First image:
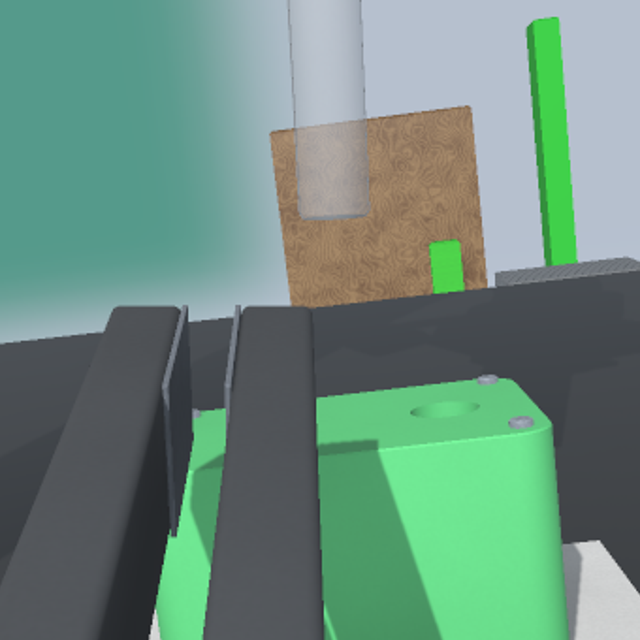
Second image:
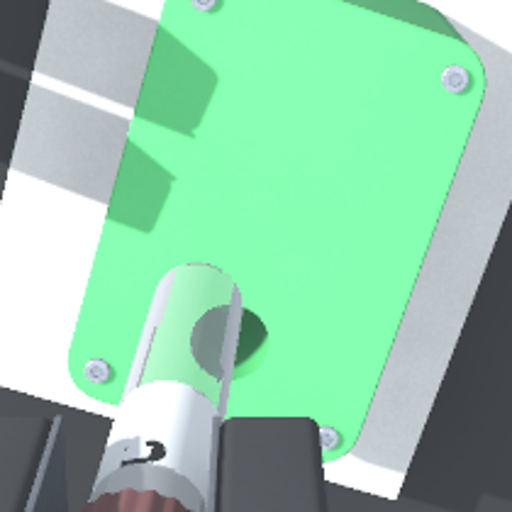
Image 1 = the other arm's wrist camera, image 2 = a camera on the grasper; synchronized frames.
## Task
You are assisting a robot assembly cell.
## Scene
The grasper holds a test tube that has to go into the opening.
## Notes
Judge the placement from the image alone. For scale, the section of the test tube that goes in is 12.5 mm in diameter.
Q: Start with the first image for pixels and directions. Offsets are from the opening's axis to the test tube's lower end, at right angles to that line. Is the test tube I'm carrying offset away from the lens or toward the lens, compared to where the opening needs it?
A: It's offset toward the lens.
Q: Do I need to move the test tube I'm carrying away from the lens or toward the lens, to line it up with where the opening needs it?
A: I need to move it away from the lens.
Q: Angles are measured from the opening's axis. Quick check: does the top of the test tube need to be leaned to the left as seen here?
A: Yes.
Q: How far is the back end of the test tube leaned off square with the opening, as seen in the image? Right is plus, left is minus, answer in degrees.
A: 4°
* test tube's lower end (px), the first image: (334, 217)
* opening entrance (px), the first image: (444, 409)
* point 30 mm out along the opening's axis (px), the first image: (428, 252)
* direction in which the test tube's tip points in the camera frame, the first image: [0.06, 0.97, 0.23]
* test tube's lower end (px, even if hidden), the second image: (198, 303)
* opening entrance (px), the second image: (229, 342)
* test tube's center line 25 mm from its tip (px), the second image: (182, 371)
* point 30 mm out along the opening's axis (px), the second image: (226, 406)
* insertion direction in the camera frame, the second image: [0.00, -0.43, 0.90]
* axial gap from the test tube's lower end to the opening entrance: 38.8 mm
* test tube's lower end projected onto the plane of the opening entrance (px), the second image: (206, 232)
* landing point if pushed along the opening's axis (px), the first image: (359, 430)
